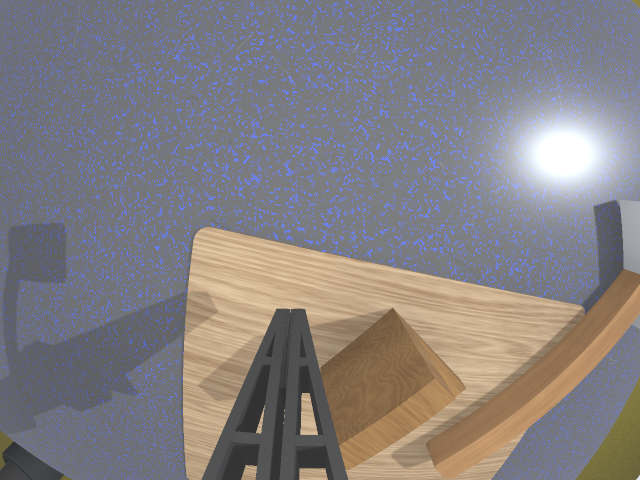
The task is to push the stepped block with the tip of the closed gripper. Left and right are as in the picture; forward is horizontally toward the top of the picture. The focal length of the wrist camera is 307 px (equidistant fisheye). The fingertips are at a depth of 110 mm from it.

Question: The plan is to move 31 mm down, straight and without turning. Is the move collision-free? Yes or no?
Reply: Yes

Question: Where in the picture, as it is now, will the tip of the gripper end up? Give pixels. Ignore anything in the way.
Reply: (297, 293)

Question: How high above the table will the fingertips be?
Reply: 14 mm
